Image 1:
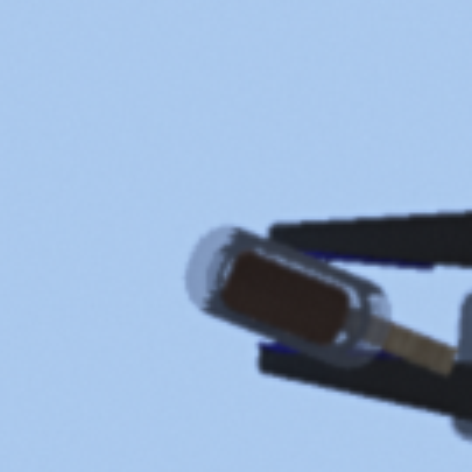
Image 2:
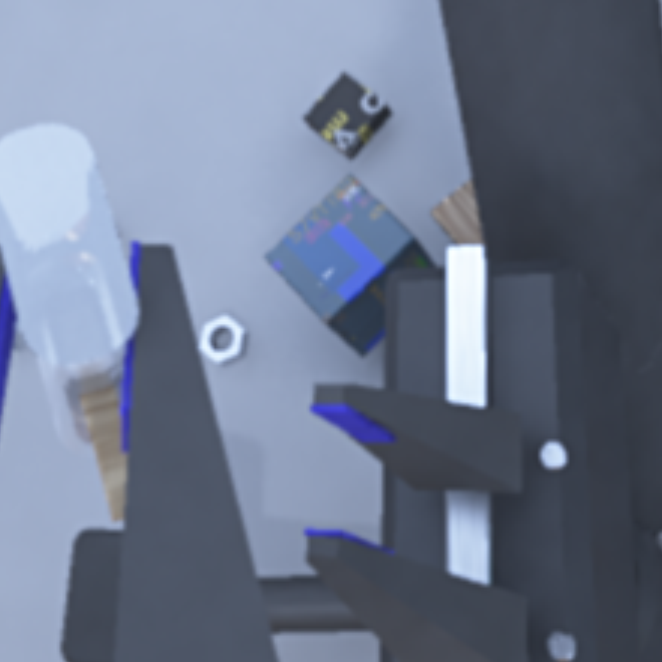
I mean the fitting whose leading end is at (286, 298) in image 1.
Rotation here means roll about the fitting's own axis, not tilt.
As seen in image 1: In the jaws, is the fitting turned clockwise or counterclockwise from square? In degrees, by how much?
Clockwise, 17°

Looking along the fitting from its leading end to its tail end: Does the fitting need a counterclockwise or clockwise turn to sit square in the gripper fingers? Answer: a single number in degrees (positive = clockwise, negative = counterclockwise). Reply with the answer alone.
-17

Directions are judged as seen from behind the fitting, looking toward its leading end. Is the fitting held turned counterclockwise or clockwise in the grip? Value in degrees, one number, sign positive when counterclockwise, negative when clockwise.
+17

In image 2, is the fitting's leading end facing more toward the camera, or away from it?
Away
